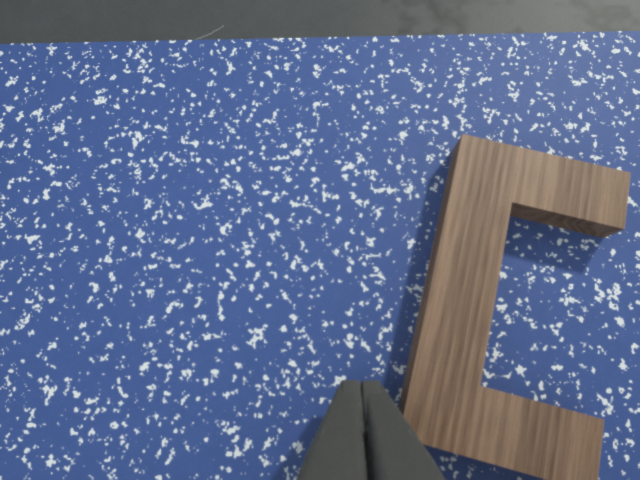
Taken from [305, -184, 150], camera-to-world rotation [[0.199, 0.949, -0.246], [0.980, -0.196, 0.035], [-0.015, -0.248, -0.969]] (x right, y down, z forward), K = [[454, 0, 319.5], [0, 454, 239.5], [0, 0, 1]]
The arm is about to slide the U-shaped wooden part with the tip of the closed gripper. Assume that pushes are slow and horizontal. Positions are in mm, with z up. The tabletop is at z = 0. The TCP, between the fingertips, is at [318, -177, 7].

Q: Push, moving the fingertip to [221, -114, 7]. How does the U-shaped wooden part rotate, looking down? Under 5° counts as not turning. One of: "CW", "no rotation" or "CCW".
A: no rotation
